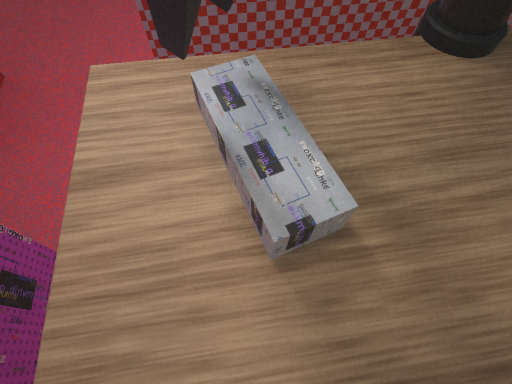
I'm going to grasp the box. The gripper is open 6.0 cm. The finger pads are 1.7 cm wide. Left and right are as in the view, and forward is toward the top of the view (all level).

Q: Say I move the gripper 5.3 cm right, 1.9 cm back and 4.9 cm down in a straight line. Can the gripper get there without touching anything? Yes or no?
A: No
